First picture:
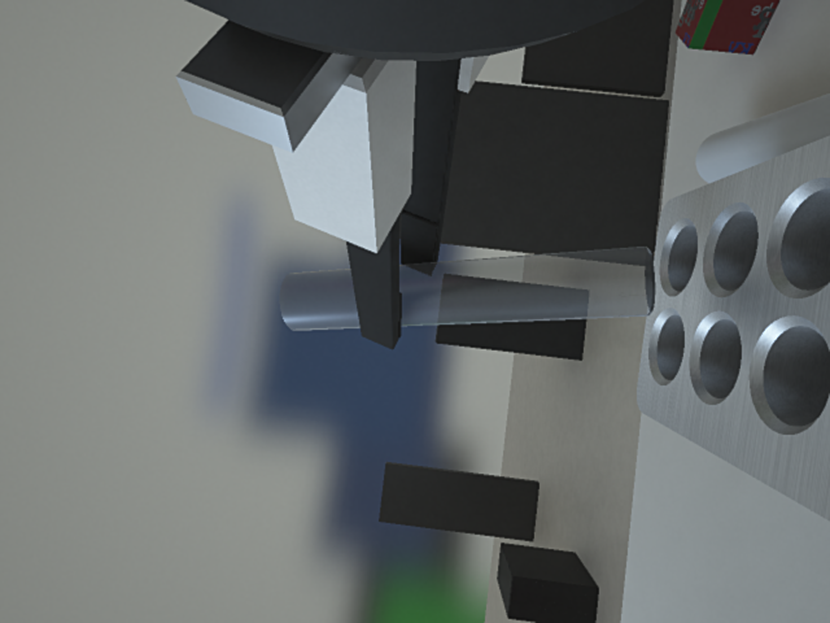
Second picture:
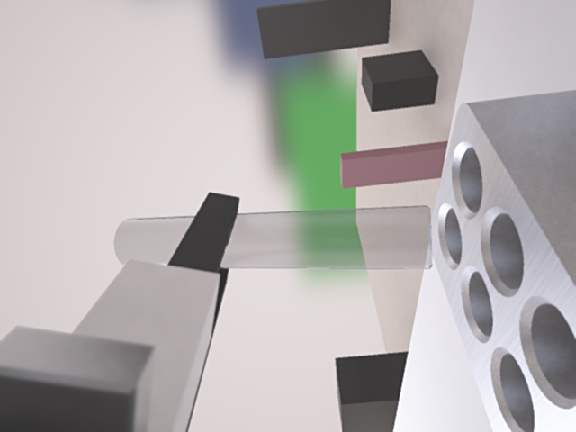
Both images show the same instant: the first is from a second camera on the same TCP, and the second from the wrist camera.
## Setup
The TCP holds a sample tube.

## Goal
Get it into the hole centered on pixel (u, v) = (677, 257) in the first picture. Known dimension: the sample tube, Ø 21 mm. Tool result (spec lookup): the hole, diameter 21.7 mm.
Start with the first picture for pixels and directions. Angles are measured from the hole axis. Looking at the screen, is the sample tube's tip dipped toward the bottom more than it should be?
No

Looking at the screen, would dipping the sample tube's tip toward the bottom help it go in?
Yes

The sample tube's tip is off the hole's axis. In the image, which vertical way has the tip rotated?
Up

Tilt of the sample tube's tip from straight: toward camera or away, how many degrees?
Toward, 13°

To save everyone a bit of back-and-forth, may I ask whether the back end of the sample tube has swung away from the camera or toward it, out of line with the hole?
Away

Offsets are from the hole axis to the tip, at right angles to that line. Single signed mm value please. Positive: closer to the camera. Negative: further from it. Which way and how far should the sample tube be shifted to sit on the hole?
-15

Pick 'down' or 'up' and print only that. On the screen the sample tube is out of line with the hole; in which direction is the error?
down

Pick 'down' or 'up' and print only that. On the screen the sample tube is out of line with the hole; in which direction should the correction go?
up

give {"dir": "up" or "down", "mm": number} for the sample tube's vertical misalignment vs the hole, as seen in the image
{"dir": "down", "mm": 8}
